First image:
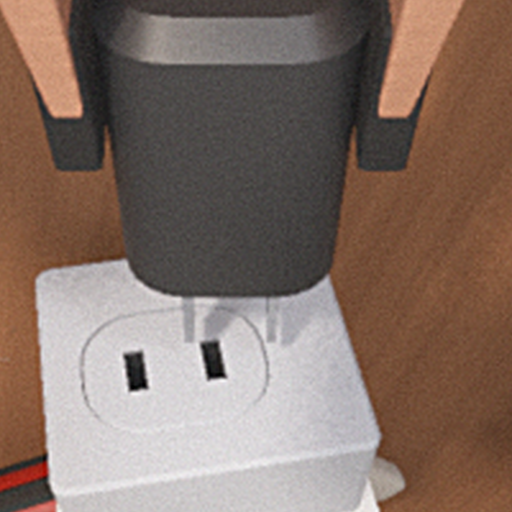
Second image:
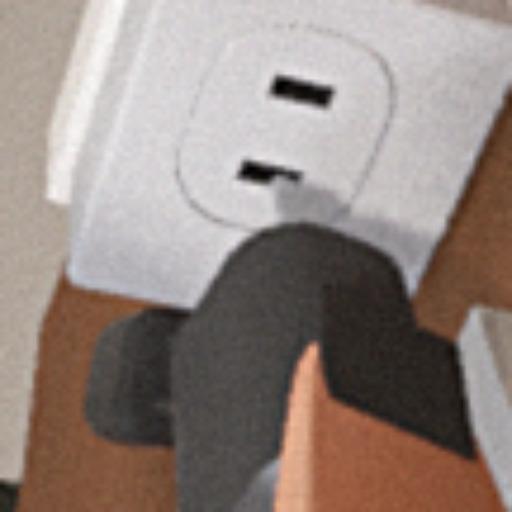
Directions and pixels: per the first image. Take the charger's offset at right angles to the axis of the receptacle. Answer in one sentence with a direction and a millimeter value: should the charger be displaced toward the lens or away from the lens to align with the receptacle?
It should be displaced 1.8 mm toward the lens.

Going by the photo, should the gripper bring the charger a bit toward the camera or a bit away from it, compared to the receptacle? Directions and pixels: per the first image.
A bit toward the camera, 1.8 mm.

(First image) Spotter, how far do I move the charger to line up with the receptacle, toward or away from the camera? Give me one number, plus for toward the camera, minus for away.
+1.8 mm

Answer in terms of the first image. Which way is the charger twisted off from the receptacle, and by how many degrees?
Clockwise, 10°

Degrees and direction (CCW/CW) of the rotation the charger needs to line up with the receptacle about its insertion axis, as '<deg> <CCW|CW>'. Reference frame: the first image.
10 CCW

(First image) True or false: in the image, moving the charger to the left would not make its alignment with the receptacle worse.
True
